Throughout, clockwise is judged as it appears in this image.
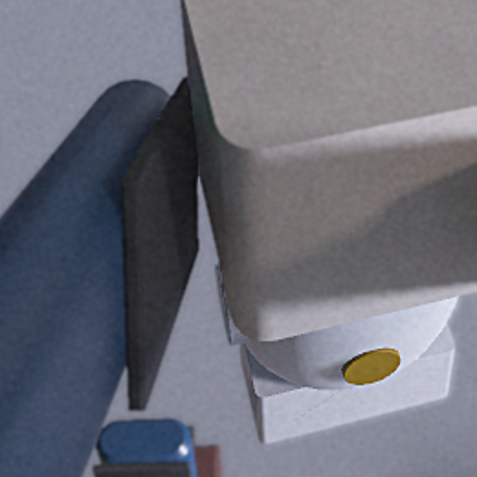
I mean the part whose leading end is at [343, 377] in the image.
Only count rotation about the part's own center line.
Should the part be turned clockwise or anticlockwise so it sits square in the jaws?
clockwise
